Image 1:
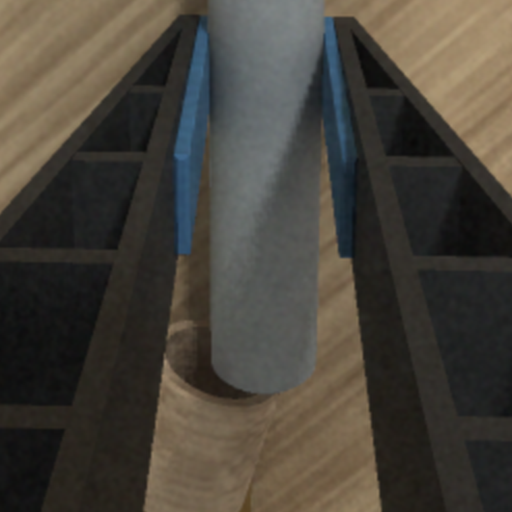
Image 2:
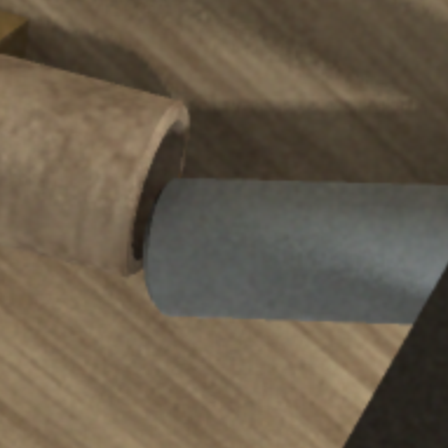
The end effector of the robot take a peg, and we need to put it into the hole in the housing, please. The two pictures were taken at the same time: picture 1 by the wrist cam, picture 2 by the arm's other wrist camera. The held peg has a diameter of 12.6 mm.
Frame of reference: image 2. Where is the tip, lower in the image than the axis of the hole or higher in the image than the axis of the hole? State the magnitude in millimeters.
4.7 mm lower
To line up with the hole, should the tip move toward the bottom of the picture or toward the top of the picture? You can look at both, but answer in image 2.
Up
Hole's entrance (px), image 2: [159, 189]
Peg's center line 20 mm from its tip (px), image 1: [264, 212]
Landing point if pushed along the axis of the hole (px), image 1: [259, 374]
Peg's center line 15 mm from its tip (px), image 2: [327, 251]
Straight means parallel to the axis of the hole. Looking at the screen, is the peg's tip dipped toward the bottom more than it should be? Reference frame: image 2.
Yes
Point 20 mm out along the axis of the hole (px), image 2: [374, 245]
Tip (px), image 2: [166, 246]
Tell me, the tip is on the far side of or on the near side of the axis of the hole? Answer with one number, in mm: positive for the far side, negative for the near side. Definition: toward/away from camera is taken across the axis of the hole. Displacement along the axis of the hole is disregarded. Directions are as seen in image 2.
2.4
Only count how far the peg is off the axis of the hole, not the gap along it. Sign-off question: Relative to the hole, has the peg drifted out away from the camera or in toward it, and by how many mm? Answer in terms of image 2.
Out away from the camera, 2.4 mm
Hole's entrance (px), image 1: [217, 361]
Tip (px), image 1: [263, 363]
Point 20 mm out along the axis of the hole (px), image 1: [263, 215]
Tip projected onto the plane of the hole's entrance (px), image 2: [149, 241]
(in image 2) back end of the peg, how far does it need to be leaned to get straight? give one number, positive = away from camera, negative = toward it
+10°
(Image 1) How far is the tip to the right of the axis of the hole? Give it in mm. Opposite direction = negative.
5.3
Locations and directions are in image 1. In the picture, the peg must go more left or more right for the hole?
More left
